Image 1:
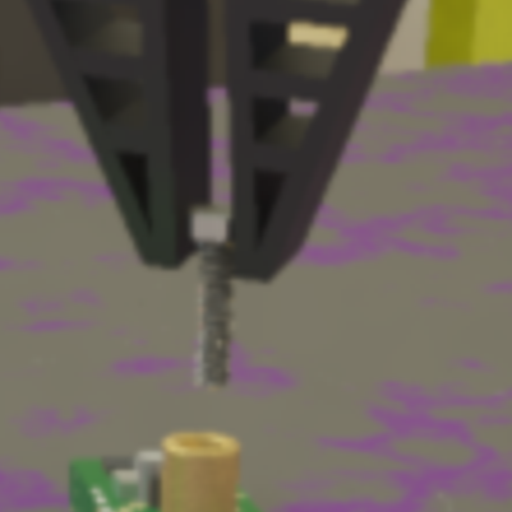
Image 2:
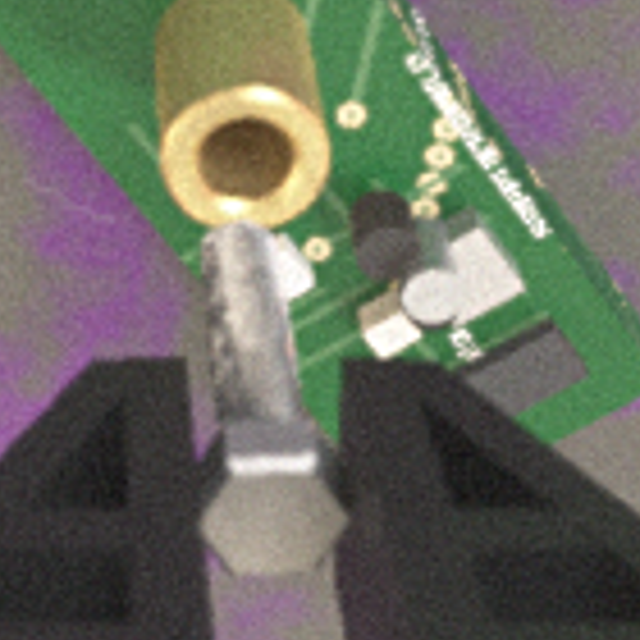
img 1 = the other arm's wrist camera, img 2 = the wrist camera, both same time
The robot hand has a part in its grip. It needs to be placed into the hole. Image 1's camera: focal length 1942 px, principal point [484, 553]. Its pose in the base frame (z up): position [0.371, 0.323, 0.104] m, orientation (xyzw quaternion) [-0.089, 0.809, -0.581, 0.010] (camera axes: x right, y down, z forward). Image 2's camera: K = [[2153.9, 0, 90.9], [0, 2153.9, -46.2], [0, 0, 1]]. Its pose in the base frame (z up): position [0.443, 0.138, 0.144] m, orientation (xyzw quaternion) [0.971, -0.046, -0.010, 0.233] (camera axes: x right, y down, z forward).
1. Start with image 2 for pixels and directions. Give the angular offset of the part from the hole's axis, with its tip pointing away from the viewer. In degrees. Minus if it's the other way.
0.2

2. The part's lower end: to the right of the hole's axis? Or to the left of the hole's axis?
Left

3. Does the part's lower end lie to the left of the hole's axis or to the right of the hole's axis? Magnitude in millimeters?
1.1 mm left
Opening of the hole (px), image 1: [202, 442]
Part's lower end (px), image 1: [213, 383]
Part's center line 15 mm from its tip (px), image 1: [216, 278]
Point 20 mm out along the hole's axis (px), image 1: [207, 304]
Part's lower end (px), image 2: [238, 251]
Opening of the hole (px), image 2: [246, 164]
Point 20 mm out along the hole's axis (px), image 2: [269, 354]
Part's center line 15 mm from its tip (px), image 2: [258, 406]
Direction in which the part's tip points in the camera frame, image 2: [-0.01, -0.45, 0.89]
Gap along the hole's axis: 8.6 mm
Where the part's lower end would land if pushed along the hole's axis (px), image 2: [230, 176]
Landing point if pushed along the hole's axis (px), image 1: [210, 441]
